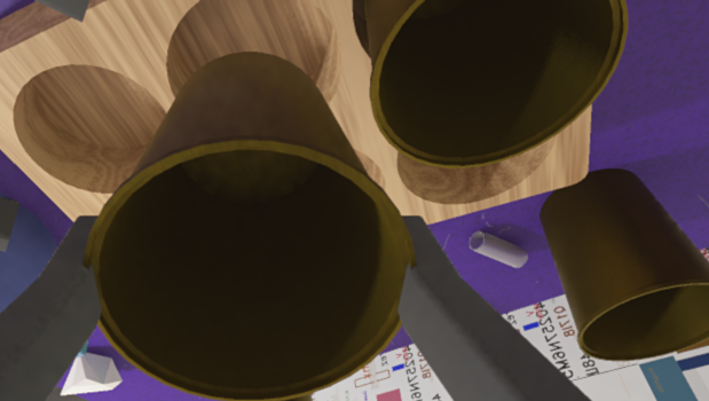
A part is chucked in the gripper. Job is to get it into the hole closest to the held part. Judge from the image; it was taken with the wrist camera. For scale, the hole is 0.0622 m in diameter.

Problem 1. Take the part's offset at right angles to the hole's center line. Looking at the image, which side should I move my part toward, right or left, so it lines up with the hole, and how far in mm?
Right, 2 mm

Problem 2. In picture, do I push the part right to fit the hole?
Yes

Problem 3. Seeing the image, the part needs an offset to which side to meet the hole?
The right

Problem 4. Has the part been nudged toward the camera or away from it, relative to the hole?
Toward it

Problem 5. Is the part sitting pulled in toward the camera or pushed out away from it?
Pulled in toward the camera, 4 mm.

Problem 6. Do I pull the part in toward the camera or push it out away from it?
Push it out away from the camera, 4 mm.

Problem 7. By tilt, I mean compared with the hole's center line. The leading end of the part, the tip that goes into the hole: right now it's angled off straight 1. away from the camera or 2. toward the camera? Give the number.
1
